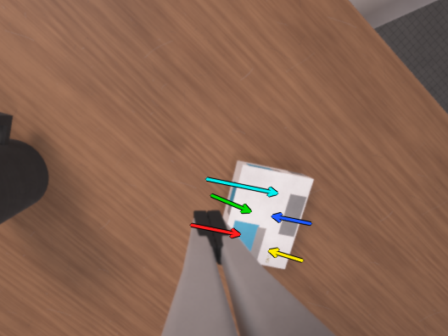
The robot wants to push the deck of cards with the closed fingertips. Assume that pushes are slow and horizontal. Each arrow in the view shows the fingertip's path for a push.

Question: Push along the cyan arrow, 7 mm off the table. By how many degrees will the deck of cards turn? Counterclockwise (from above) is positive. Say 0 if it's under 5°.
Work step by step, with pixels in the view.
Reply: The push goes from (207, 179) to (276, 193).
In the view, it goes mostly right.
The center of mass is at (261, 214).
The push's line passes above the center of mass.
Pushing right, above the center of mass, turns it clockwise.
Answer: -42
